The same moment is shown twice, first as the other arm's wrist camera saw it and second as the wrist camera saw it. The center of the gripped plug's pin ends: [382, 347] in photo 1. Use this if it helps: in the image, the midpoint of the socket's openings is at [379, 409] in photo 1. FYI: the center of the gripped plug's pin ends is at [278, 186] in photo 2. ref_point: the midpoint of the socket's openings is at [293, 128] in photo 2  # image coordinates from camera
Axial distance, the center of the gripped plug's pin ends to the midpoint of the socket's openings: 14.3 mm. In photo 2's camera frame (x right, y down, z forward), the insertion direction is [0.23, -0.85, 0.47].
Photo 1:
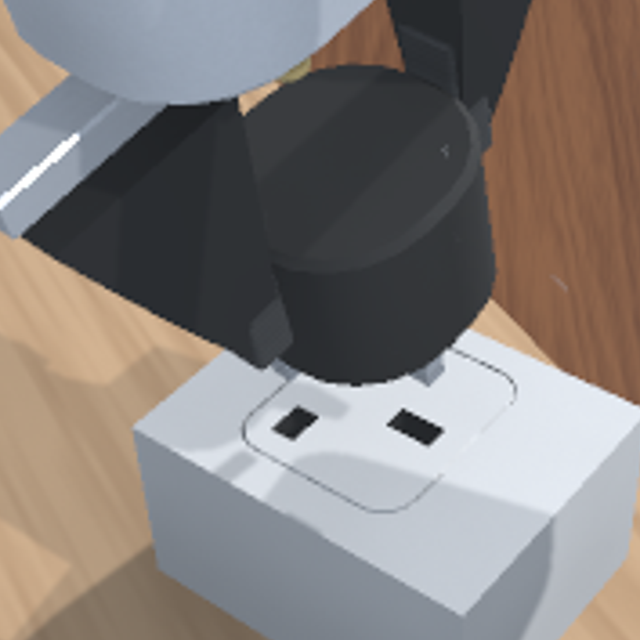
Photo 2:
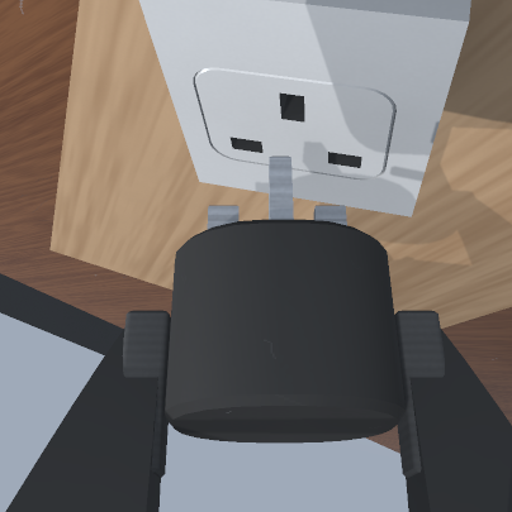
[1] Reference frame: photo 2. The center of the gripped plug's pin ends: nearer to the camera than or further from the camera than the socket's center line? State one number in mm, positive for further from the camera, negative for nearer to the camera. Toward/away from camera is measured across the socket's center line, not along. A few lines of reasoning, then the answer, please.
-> Photo 2: leading end at [278, 186], socket at [293, 128]
Photo 1: leading end at [382, 347], socket at [379, 409]
Let g be the gap along the axis, d the offset away from photo 2's camera, and s the offset to the right in photo 2
s ≈ -0.4 mm
In photo 2 it looks 11.6 mm out along the axis: 0.84 g + 0.54 d = 11.6
In photo 1 it looks 0.8 mm across the axis (right is positive): -0.68 d - 0.73 s = 0.8
Solving: g = 14.3 mm, d = -0.7 mm
Final answer: -0.7
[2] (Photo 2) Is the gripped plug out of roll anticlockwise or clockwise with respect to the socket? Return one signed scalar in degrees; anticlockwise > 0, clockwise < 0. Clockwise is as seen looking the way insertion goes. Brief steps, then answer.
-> Across its leading end, its midline runs from [206, 186] to [350, 186]
Matched to the socket, that would run from [206, 189] to [350, 183]
So it's rolled about 5° clockwise
Final answer: -5
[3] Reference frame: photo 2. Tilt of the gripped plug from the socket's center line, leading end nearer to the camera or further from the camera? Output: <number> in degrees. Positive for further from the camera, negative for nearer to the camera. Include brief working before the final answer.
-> If it were straight, the gripped plug would be seen about 63° from end-on
It's seen about 60° from end-on
Its tail end leans 63 - 60 = 3° nearer to the camera, so its leading end points further from the camera
Final answer: 3
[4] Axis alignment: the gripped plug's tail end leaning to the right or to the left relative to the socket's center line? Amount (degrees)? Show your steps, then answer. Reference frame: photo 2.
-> Leading end at [278, 186]
30 mm back along its center line: [281, 337]
If it were straight, that would be at [242, 334]
The difference has a component of 38.8 px to the right
At about 5.78 px/mm, that's 38.8 / 5.78 = 6.7 mm
Its tail end leans asin(6.7 / 30) = 13° that way, so its leading end points to the left
Final answer: Right, 13°
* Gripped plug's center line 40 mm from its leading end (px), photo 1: [343, 179]
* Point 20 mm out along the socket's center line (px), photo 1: [377, 319]
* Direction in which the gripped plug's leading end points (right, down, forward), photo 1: [0.20, 0.56, 0.80]
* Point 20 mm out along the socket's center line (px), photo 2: [273, 213]
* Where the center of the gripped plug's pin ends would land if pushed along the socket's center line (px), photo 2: [292, 126]
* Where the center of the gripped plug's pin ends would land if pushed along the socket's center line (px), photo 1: [384, 410]
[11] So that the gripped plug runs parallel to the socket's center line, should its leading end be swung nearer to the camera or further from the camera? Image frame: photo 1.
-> Nearer
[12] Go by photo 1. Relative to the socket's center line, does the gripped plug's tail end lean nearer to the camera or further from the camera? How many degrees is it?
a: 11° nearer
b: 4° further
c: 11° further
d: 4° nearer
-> a
